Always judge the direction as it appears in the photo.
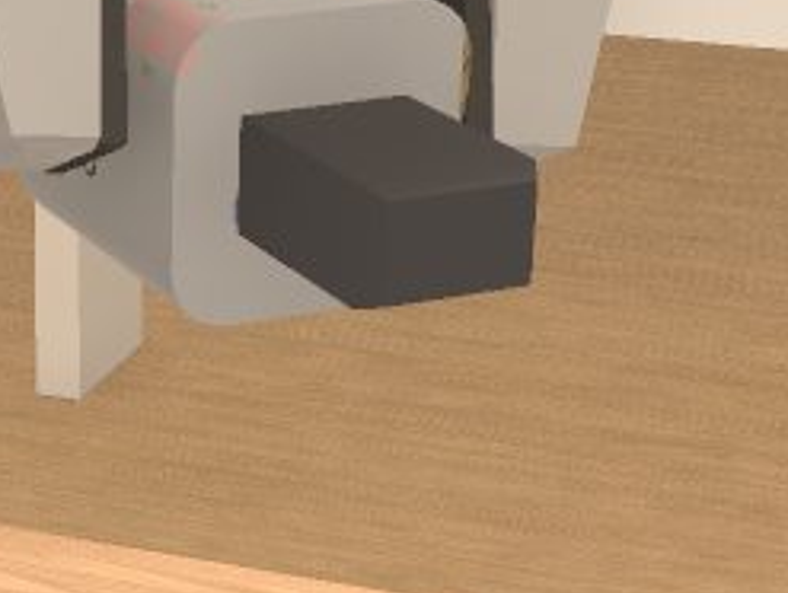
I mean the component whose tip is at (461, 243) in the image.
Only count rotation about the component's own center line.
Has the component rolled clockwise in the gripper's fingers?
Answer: no
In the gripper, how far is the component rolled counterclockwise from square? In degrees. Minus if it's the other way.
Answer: 6
